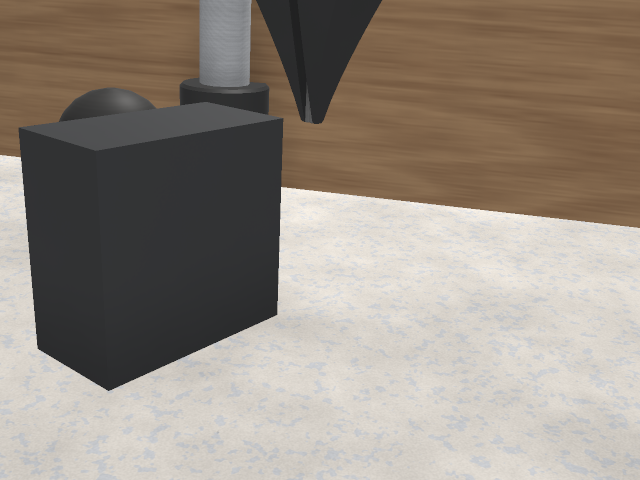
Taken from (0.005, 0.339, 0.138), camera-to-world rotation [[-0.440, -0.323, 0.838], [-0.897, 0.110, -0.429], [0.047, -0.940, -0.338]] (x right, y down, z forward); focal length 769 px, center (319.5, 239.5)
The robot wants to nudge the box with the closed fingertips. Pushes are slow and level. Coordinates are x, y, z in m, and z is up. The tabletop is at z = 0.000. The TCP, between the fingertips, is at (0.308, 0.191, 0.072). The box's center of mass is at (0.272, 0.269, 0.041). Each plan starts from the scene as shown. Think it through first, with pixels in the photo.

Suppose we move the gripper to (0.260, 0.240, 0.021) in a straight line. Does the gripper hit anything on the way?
Path of the gripper's tip: (311, 122) to (244, 284)
Height above the table: 0.072 m to 0.021 m
After 0.043 m, a finger hits the box at (236, 108).
Answer: Yes.

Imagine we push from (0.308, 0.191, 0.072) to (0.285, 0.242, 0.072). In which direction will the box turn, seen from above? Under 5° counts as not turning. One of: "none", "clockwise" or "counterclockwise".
Center of mass: (162, 231)
Path: (311, 122) to (218, 139)
Looking along the push, its line passes 0.001 m right of the center of mass.
That leaves almost no lever to turn it.
Answer: none
